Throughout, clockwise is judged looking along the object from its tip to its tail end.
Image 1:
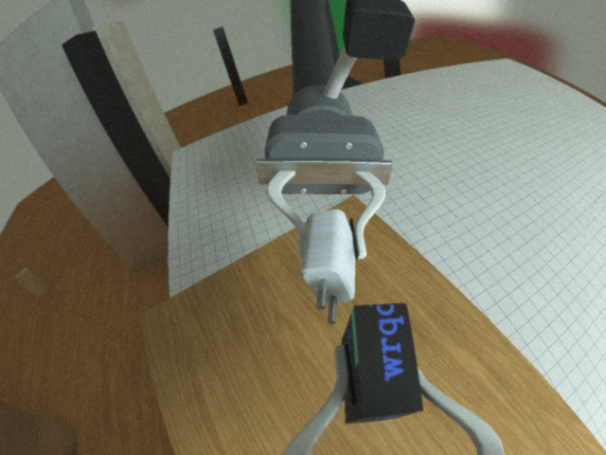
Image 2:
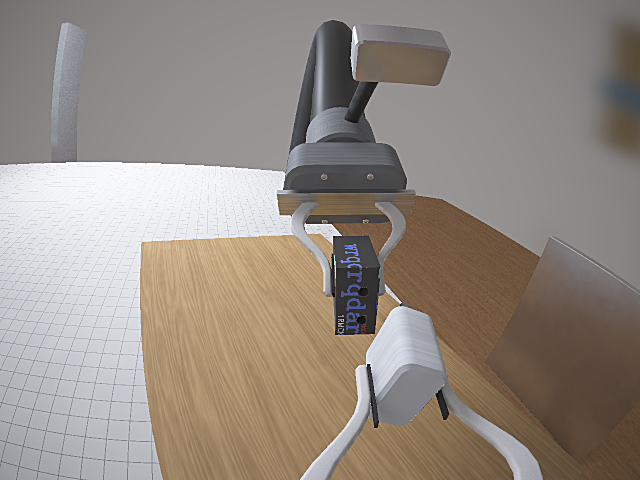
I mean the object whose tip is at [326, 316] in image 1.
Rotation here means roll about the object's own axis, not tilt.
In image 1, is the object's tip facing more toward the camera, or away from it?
toward

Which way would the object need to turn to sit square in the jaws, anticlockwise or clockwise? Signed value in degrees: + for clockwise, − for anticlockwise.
21

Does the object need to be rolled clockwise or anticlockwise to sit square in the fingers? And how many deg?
21° clockwise
